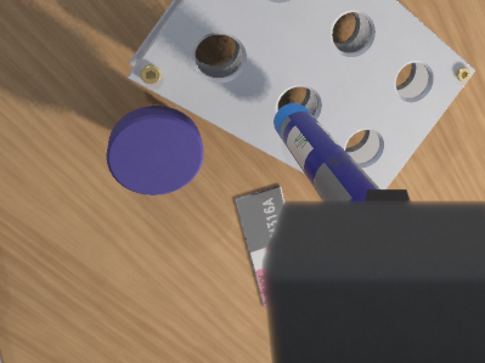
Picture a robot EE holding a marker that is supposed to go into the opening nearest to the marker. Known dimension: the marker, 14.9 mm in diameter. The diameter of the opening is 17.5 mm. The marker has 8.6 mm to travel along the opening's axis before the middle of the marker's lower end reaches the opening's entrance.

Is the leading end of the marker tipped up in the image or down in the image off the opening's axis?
Down
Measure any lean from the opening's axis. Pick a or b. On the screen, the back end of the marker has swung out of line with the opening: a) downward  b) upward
b
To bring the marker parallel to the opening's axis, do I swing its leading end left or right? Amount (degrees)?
1 degree right
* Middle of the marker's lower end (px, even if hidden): (291, 120)
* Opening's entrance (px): (299, 107)
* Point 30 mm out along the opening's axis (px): (320, 135)
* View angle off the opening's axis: 25 degrees
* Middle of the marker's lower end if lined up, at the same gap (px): (304, 114)
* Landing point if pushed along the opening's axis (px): (286, 112)
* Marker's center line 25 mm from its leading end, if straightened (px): (308, 145)
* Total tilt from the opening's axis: 2 degrees
